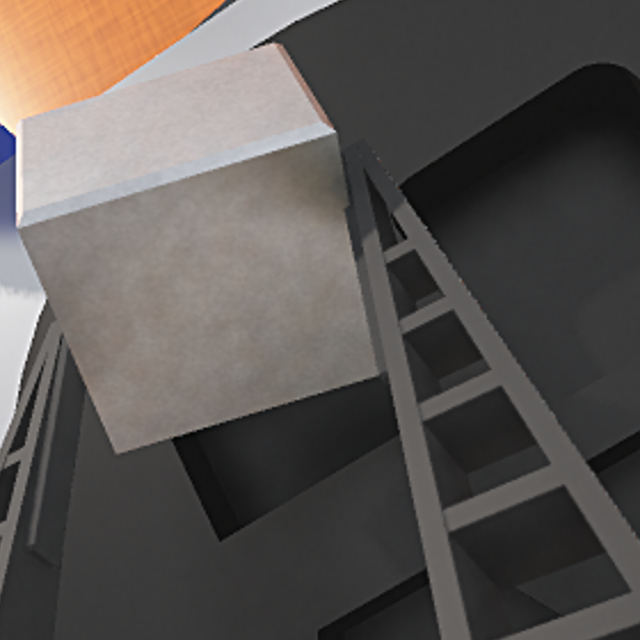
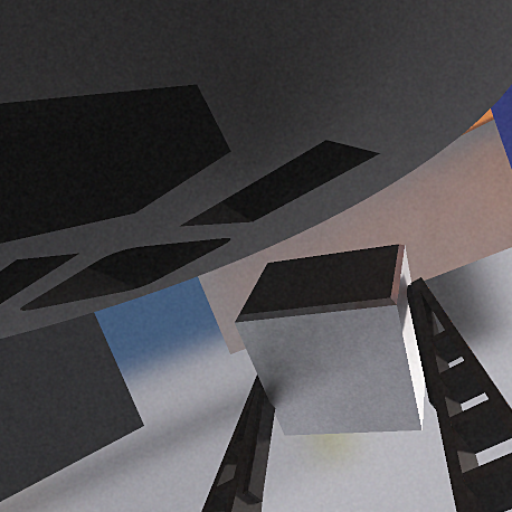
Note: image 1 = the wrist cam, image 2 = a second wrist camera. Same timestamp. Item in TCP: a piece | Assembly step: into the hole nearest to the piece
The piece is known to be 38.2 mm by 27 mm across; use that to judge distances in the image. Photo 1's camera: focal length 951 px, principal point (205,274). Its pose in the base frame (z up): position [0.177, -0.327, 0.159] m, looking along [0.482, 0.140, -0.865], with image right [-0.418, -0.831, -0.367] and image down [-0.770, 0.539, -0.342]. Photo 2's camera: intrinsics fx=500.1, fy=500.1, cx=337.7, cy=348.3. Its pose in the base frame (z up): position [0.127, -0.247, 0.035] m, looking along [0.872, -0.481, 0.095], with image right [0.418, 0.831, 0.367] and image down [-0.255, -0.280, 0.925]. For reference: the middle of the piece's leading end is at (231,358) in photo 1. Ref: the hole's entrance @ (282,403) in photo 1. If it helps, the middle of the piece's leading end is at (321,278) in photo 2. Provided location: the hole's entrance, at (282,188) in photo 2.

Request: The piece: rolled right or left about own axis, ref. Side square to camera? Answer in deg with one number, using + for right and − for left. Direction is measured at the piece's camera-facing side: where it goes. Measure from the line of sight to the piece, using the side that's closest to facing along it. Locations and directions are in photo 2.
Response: -19
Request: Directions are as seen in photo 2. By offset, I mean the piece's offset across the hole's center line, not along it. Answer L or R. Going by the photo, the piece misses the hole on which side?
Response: R
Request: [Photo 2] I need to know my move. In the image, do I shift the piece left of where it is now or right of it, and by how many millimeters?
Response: Left of it, 1.0 mm
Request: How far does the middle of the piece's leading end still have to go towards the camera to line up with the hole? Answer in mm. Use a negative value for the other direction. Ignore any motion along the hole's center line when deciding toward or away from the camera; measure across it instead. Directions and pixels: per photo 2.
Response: 1.7
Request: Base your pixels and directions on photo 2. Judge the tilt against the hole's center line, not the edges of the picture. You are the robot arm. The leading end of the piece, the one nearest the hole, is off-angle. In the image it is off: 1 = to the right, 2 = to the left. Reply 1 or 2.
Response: 1
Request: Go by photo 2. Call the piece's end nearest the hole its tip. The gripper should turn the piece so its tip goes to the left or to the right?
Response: So the tip goes to the left.
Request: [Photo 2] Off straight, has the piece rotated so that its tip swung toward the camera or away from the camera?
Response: Toward the camera
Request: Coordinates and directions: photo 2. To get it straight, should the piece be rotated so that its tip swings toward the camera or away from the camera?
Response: Away from the camera
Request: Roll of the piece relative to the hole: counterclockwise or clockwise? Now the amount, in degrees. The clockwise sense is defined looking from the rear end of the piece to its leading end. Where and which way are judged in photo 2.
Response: Clockwise, 7 degrees
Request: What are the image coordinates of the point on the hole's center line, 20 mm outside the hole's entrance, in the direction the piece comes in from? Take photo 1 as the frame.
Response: (243,373)
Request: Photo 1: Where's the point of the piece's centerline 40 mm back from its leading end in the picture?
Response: (161,129)
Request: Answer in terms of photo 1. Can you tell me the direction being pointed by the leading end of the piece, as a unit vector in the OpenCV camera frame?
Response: [0.24, 0.77, 0.59]
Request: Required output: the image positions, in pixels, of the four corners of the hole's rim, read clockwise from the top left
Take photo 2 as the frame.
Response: (178,226), (326,139), (380,153), (252,222)
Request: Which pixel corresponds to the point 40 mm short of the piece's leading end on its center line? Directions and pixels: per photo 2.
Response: (357,397)
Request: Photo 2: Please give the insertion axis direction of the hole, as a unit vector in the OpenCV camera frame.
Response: [-0.37, -0.93, -0.09]
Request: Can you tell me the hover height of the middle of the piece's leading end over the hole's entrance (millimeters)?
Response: 22.5 mm
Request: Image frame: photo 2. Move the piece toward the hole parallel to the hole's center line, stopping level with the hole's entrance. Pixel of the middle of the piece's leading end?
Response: (286,189)
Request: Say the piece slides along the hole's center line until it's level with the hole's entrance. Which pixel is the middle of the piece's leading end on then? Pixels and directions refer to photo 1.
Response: (277,393)
